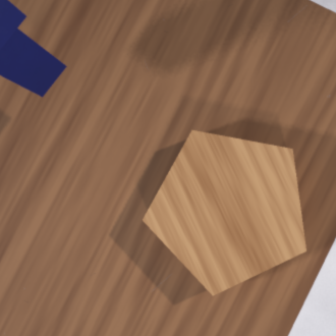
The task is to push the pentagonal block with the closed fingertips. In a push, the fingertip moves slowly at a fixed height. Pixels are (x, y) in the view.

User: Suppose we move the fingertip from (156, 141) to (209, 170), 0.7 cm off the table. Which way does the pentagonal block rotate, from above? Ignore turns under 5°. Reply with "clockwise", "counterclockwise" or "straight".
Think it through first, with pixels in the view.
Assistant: In the view, it goes mostly right.
The center of mass is at (229, 208).
The push's line passes above the center of mass.
Pushing right, above the center of mass, turns it clockwise.
Answer: clockwise
